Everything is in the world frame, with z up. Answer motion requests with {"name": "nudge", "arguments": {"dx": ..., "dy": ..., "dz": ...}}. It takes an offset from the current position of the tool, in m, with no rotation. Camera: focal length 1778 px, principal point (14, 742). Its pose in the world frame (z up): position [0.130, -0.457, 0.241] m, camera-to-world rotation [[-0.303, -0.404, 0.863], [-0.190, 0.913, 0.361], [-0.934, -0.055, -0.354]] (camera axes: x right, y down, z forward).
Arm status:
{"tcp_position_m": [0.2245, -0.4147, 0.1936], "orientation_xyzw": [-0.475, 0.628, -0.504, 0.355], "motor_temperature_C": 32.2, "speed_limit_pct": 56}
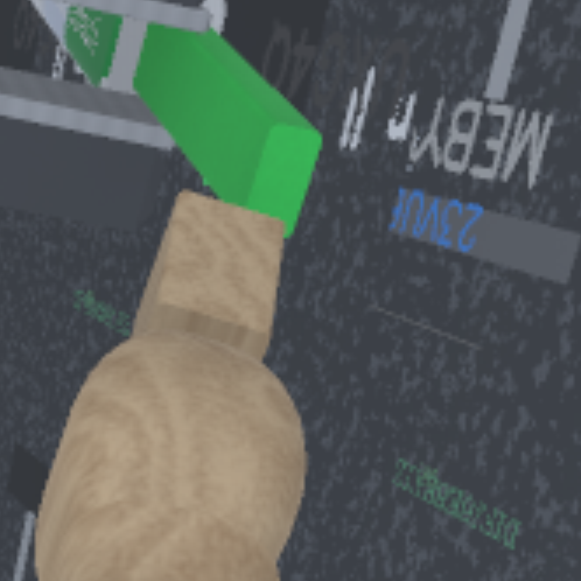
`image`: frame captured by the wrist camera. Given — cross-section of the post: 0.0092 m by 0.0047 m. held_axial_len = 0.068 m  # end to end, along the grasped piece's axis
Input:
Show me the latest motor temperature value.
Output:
32.2 C
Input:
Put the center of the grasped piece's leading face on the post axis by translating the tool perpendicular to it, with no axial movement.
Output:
{"name": "nudge", "arguments": {"dx": -0.0020, "dy": -0.0069, "dz": -0.0054}}
